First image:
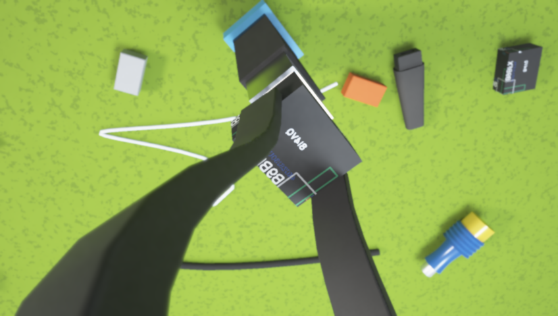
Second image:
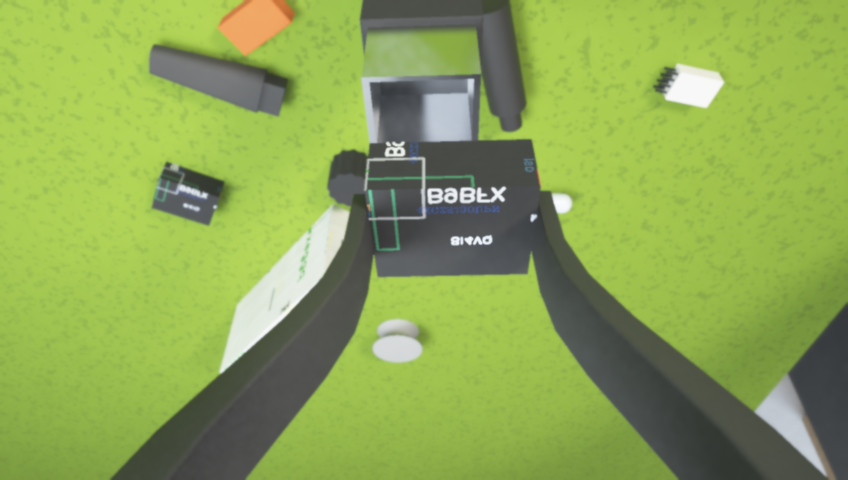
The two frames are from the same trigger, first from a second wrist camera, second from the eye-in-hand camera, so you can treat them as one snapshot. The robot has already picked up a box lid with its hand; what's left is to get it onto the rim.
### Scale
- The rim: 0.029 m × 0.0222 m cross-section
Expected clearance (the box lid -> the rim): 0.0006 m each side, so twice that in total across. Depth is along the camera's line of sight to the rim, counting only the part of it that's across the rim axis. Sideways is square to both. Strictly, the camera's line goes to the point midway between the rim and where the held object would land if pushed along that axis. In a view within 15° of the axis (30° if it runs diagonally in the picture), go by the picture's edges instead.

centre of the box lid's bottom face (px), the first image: (292, 131)
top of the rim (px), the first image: (292, 109)
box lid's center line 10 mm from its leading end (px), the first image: (297, 144)
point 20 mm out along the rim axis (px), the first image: (301, 129)
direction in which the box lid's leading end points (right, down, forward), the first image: [-0.13, -0.48, 0.87]
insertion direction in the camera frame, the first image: [-0.13, -0.48, 0.87]
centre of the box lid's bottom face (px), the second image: (450, 187)
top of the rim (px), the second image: (422, 113)
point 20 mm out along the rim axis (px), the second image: (422, 164)
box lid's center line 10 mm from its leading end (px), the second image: (451, 220)
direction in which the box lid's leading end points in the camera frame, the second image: [0.00, -0.74, 0.67]
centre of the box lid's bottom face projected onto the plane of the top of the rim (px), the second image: (447, 107)
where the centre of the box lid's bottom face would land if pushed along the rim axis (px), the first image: (280, 101)

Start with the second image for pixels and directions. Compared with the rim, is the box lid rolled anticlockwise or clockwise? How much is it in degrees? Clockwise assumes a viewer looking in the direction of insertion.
0°

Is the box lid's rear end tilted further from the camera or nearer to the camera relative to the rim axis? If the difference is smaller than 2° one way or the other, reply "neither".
neither

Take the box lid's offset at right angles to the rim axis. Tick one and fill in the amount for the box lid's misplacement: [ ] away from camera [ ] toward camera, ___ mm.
Toward camera, 1.6 mm

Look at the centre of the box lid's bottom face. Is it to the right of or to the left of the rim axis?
right

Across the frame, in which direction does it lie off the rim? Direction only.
right

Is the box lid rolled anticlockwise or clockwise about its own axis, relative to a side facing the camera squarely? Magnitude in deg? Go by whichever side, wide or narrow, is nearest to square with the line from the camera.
clockwise, 2°

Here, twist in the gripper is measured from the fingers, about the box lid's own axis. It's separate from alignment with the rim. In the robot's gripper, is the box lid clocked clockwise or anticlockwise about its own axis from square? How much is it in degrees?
0°

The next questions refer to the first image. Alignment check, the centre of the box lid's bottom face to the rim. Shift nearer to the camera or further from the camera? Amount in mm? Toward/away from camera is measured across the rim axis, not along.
further, 5.6 mm

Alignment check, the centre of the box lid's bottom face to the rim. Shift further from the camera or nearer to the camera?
further

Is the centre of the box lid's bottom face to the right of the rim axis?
no

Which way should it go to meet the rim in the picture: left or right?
Right
